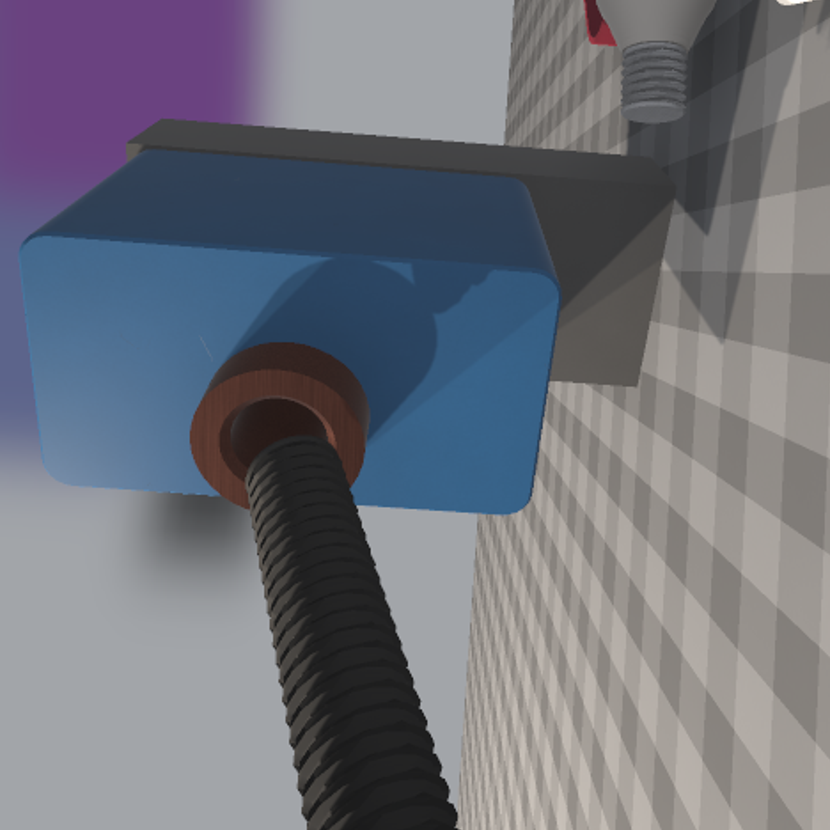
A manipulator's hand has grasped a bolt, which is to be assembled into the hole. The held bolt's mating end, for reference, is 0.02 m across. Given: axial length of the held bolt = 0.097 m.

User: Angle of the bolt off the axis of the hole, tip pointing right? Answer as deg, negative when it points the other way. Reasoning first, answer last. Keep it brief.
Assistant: Tip at [293, 470]
50 mm back along its center line: [351, 702]
If it were straight, that would be at [231, 695]
The difference has a component of 118.9 px right
At about 6.69 px/mm, that's 118.9 / 6.69 = 17.8 mm
Its rear end leans asin(17.8 / 50) = 21° that way, so its tip points left
So: -21
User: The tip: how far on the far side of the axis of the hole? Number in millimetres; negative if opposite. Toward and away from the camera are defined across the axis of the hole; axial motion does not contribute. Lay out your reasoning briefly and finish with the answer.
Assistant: Tip at [293, 470], hole at [277, 445]
Gap along the axis ≈ 9.6 mm
Pushed straight in, it lands at [301, 441]
Its miss has a component of 10.0 px closer to the camera
Scale that way ≈ 3.81 px/mm
Offset = 10.0 / 3.81 = 2.6 mm
So: -2.6
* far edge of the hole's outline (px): [266, 484]
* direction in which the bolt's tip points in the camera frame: [-0.33, -0.43, 0.84]
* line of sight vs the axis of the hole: 38°
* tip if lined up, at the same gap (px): [268, 474]
